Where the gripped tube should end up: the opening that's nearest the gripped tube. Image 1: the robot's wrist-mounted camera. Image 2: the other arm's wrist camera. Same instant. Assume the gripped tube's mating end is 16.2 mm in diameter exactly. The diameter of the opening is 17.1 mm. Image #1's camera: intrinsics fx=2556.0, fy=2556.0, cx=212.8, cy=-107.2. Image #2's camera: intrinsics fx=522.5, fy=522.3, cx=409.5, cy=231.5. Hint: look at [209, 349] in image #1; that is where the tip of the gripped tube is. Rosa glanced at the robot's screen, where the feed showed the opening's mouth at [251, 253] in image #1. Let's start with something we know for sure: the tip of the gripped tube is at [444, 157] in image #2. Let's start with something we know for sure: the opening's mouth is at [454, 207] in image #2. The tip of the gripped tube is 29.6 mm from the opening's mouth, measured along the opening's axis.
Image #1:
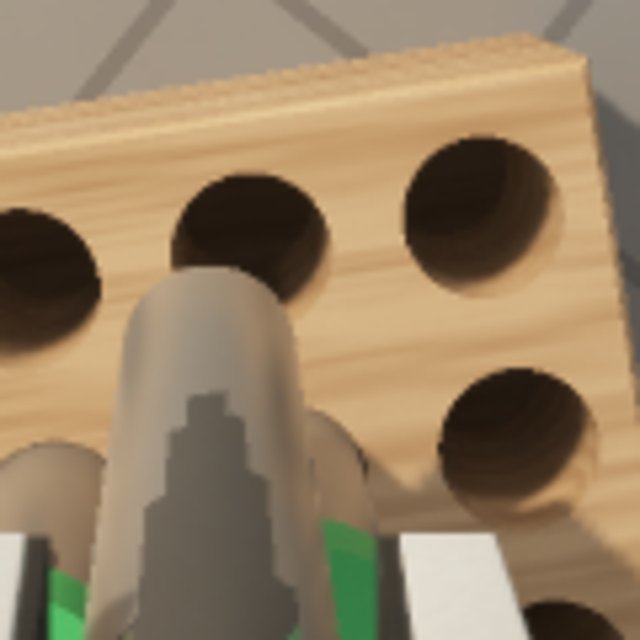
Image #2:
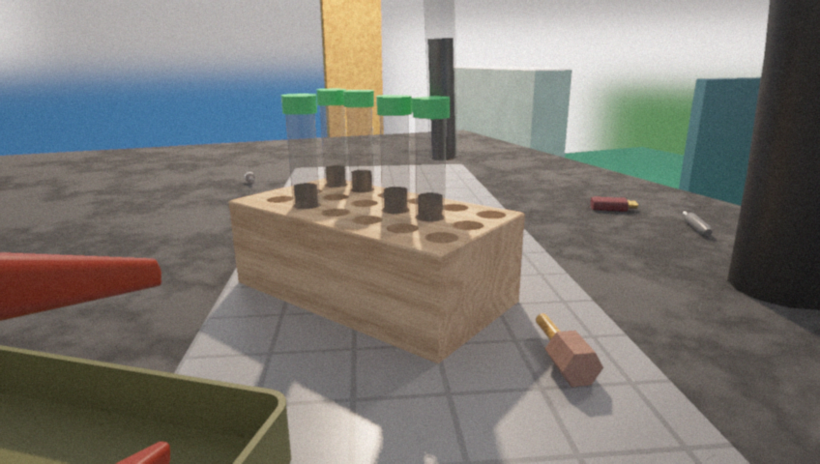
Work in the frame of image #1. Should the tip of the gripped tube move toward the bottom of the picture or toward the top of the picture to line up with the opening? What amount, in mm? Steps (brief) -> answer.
Tip at [209, 349], opening at [251, 253]
Gap along the axis ≈ 29.6 mm
Pushed straight in, it lands at [209, 300]
Its miss has a component of 46.6 px toward the bottom of the picture
Scale that way ≈ 9.55 px/mm
Offset = 46.6 / 9.55 = 4.9 mm
Answer: up, 4.9 mm

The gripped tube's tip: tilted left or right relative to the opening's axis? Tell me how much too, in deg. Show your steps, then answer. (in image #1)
Tip at [209, 349]
50 mm back along its center line: [210, 511]
If it were straight, that would be at [208, 466]
The difference has a component of 1.4 px right
At about 13.57 px/mm, that's 1.4 / 13.57 = 0.1 mm
Its back end leans asin(0.1 / 50) = 0° that way
Answer: 0 deg

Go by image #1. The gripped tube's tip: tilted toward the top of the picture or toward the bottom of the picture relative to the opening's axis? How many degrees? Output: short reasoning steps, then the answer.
Tip at [209, 349]
50 mm back along its center line: [210, 511]
If it were straight, that would be at [208, 466]
The difference has a component of 45.1 px toward the bottom of the picture
At about 13.59 px/mm, that's 45.1 / 13.59 = 3.3 mm
Its back end leans asin(3.3 / 50) = 4° that way, so its tip points toward the top of the picture
Answer: up, 4 deg

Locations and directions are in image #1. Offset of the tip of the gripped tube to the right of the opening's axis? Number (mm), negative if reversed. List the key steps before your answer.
Tip at [209, 349], opening at [251, 253]
Gap along the axis ≈ 29.6 mm
Pushed straight in, it lands at [209, 300]
Its miss has a component of 42.4 px left
Scale that way ≈ 9.54 px/mm
Offset = 42.4 / 9.54 = 4.4 mm
Answer: -4.4
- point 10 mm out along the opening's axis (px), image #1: [253, 267]
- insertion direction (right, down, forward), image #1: [0.00, 0.01, 1.00]
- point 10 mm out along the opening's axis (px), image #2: [454, 191]
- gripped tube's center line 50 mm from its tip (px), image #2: [441, 66]
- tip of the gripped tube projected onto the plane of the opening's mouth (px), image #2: [443, 207]

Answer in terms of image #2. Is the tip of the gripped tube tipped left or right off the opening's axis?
right

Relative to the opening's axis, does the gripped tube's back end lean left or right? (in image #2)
left

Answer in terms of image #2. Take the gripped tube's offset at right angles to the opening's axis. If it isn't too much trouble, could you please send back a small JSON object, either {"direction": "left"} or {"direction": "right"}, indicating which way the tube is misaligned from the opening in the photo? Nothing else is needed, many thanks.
{"direction": "left"}

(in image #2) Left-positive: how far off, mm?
6.6 mm
